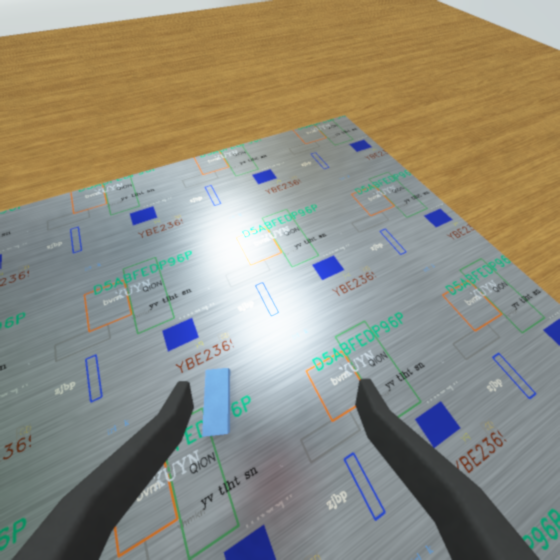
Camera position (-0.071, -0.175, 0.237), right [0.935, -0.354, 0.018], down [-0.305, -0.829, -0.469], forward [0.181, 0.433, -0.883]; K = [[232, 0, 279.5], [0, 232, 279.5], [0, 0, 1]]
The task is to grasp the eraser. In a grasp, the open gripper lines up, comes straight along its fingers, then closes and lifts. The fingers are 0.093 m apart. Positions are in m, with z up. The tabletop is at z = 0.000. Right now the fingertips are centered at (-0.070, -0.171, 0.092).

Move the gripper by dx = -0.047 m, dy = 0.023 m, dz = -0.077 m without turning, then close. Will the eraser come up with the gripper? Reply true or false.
true
